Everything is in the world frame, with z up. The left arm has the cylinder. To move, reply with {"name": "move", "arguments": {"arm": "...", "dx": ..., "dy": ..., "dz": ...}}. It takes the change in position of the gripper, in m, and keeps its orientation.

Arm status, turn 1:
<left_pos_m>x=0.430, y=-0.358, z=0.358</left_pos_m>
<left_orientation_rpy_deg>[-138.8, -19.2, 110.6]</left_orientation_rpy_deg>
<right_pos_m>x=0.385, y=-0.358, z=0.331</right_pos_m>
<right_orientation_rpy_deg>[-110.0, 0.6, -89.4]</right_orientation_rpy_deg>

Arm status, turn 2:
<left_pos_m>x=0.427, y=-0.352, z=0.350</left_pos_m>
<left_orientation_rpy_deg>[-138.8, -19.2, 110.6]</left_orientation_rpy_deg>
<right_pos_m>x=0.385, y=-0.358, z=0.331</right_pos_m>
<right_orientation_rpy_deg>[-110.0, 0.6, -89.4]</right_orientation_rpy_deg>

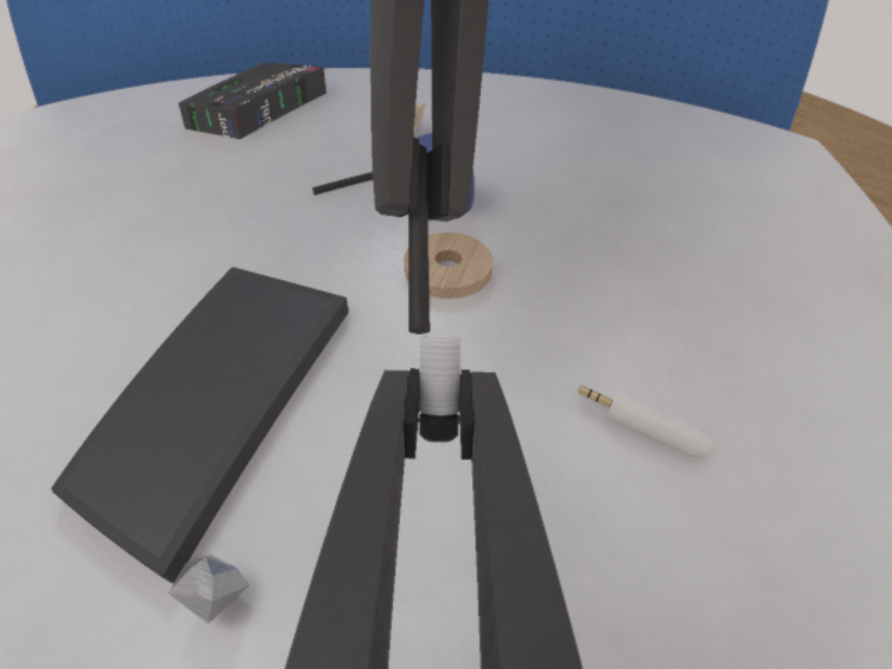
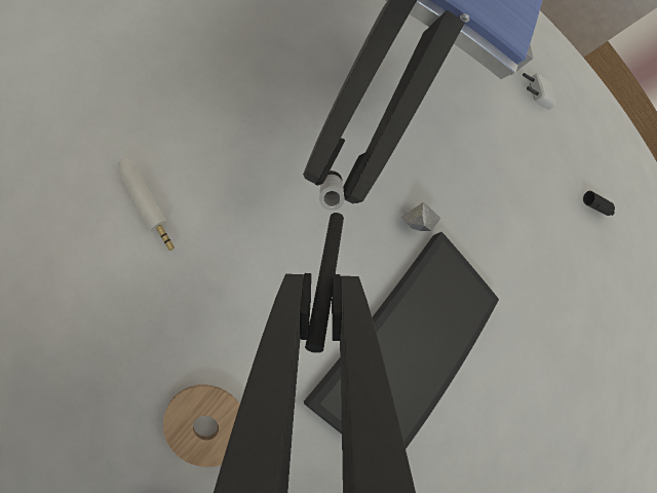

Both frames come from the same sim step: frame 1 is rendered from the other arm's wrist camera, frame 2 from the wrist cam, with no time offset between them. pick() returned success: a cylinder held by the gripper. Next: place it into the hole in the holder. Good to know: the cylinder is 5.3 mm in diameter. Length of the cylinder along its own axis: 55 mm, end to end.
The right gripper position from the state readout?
x=0.385, y=-0.358, z=0.331
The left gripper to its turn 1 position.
{"name": "move", "arguments": {"arm": "left", "dx": 0.003, "dy": -0.006, "dz": 0.008}}
